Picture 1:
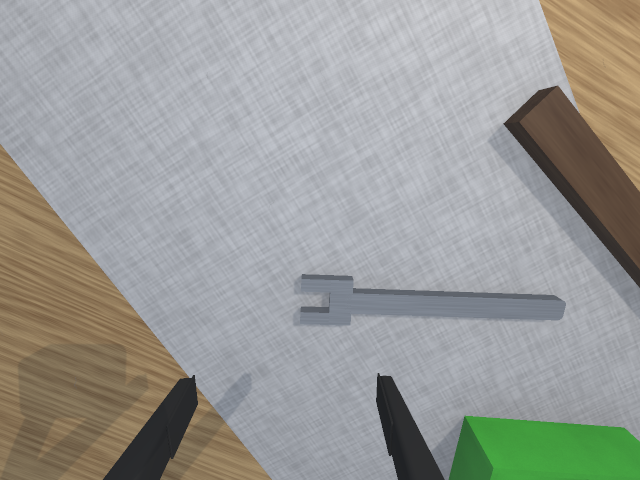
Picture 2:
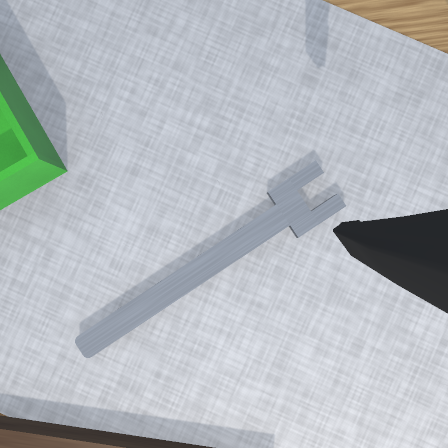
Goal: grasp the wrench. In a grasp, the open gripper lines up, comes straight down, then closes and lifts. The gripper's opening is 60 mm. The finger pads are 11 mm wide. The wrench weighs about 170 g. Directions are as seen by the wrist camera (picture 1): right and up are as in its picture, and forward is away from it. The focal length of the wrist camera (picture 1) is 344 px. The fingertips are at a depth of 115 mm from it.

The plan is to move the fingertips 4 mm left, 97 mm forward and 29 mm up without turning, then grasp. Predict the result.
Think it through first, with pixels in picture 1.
Open fingertips: (246, 274) and (344, 273)
Their height above the table: 4 mm
Way in: a finger hits the wrench at (344, 284).
Answer: A finger hits the wrench on the way in.

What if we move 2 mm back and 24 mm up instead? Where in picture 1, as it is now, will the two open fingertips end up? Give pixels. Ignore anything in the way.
(194, 320) and (377, 318)

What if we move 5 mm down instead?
(196, 404) and (376, 401)
